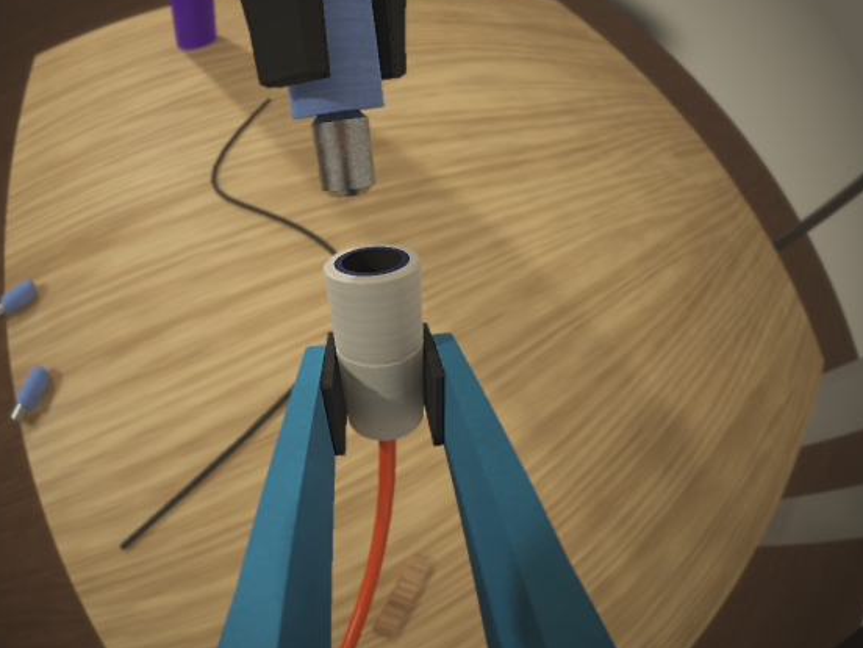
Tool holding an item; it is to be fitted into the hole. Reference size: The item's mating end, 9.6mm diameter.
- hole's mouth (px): x=371, y=260
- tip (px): x=349, y=193
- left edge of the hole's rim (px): x=341, y=263
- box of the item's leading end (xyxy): [329, 189, 368, 197]
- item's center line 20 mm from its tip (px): x=333, y=77
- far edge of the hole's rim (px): x=370, y=249
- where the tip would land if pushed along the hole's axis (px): x=355, y=248
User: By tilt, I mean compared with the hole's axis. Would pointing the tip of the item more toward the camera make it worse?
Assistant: Yes
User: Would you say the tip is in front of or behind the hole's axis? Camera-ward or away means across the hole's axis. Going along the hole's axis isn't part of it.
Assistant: behind
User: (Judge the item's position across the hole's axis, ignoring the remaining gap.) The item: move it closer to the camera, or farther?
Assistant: Closer
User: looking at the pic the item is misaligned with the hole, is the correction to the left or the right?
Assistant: to the right
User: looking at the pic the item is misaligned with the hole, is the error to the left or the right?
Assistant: to the left
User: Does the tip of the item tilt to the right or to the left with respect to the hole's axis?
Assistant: right
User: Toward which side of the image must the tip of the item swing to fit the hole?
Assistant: Left
